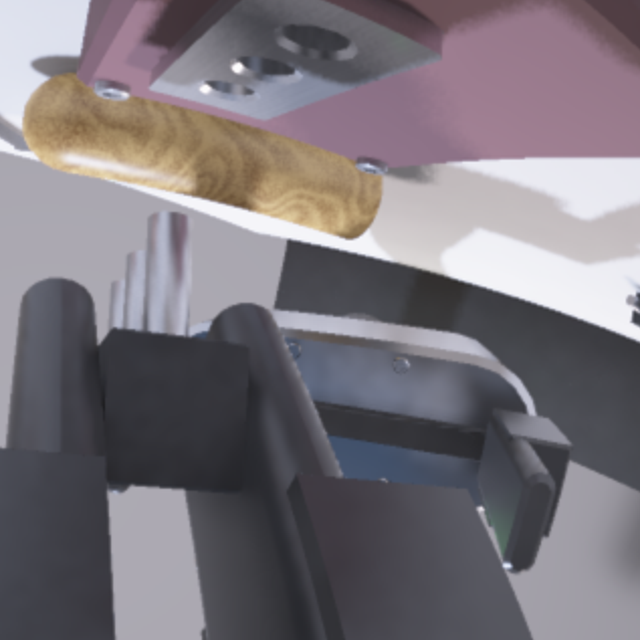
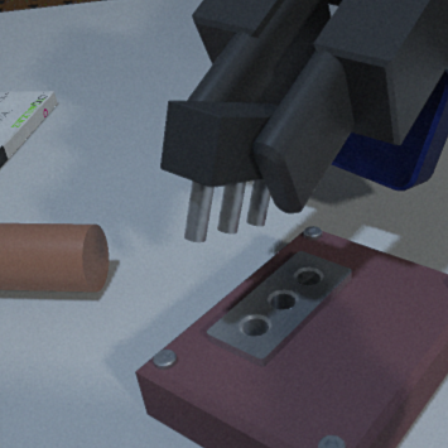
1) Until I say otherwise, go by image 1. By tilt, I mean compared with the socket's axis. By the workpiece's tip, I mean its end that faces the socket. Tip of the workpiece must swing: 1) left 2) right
2
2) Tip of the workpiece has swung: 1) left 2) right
1
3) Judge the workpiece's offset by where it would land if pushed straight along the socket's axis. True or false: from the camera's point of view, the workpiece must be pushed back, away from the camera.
False
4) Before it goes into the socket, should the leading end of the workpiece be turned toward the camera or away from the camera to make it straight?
toward
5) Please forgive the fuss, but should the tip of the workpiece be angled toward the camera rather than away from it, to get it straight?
Yes
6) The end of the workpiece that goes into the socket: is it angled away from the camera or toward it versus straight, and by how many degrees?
Away from the camera, 20°
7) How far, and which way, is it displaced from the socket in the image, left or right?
10 mm left
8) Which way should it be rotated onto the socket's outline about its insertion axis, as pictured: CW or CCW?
CW
